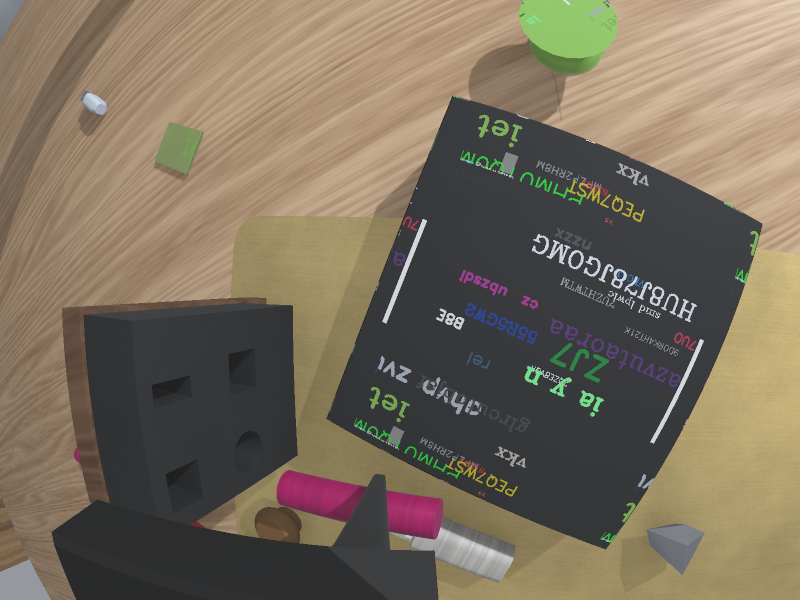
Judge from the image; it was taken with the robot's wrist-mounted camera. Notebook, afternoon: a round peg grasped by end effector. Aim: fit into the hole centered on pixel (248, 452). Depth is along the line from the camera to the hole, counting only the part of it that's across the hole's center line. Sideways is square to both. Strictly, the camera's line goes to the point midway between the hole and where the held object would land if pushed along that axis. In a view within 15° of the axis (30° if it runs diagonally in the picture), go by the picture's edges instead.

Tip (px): [286, 488]
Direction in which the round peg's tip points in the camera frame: [-0.95, -0.02, 0.31]
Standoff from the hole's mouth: 2.6 mm
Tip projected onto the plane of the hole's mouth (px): [281, 486]
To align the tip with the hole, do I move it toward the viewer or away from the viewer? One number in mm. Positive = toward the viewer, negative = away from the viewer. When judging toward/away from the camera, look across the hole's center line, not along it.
25.8
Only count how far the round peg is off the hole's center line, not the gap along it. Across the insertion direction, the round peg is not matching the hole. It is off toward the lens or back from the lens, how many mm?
Back from the lens, 25.8 mm.
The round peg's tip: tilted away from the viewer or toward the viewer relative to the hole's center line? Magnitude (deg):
0 degrees
